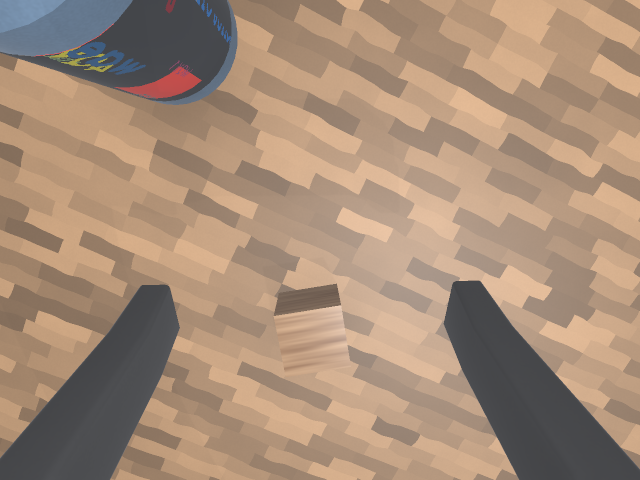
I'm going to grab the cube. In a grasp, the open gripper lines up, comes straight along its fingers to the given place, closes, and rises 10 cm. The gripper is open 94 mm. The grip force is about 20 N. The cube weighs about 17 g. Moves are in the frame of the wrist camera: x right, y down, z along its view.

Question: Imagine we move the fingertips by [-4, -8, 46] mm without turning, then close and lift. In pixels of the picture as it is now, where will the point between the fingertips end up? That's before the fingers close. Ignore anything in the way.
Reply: [304, 272]

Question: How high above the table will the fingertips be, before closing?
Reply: 22 mm

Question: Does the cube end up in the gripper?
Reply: No
